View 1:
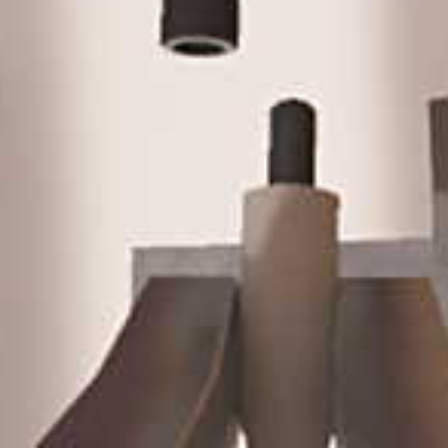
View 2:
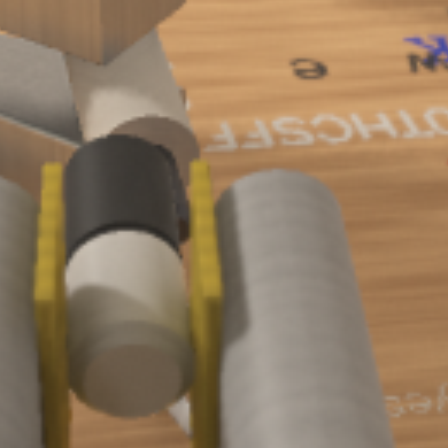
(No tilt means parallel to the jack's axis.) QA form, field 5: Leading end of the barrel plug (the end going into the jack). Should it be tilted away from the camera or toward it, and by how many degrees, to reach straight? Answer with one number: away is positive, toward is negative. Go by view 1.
-6°

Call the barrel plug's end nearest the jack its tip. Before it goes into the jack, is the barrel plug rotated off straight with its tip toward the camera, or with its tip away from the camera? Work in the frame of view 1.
It's rotated with its tip away from the camera.

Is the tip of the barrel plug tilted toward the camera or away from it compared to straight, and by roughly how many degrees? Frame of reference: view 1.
Away from the camera, 6°

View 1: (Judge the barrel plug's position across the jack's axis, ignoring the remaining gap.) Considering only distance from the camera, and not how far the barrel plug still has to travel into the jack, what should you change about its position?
Move it closer to the camera

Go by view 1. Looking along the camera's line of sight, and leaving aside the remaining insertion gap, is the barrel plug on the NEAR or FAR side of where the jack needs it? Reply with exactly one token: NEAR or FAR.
FAR

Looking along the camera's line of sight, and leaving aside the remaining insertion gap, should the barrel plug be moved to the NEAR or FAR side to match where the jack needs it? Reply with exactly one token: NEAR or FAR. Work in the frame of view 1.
NEAR

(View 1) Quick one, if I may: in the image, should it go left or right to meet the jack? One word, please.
left

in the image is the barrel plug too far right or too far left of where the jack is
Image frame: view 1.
too far right

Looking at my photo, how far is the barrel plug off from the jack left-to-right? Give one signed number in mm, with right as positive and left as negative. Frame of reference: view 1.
+10.8 mm
